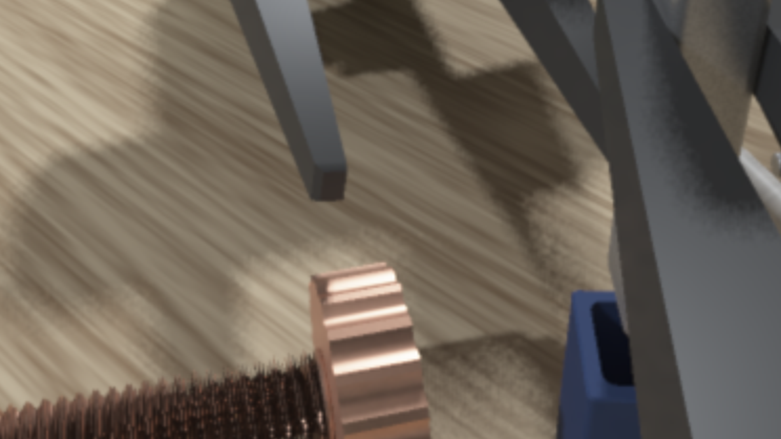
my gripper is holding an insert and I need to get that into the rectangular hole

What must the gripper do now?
Twist the insert 3 degrees clockwise, as seen from its upper end. Move the insert 0.17 cm left and 0.09 cm to the far side. Then slide it straight in.

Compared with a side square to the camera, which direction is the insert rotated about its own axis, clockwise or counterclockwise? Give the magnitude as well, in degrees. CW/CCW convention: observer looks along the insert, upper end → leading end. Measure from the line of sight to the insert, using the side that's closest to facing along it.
Counterclockwise, 19 degrees
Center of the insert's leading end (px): (654, 294)
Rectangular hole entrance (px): (634, 342)
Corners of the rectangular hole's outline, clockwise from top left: (588, 300), (662, 302), (684, 388), (603, 385)
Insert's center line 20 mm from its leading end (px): (671, 188)
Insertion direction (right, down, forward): [0.01, 0.87, 0.49]
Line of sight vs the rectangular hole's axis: 42 degrees
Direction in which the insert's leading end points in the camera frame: [0.03, 0.86, 0.52]
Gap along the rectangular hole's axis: 1.15 cm
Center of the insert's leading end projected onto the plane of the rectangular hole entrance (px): (644, 349)
